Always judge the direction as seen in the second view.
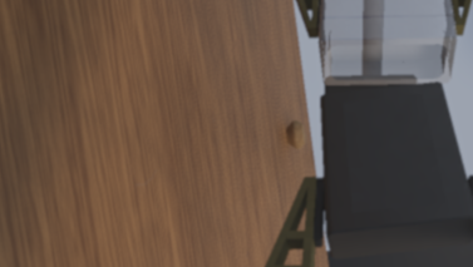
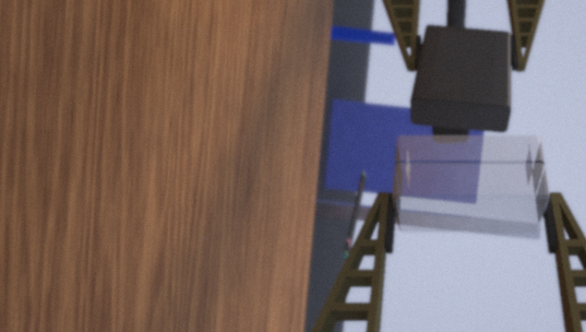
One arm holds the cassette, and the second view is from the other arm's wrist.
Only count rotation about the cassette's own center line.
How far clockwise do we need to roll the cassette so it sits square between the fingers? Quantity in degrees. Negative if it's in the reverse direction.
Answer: -2.5

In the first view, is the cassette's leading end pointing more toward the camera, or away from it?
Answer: away

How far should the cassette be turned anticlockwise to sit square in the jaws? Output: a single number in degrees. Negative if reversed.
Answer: +2.5
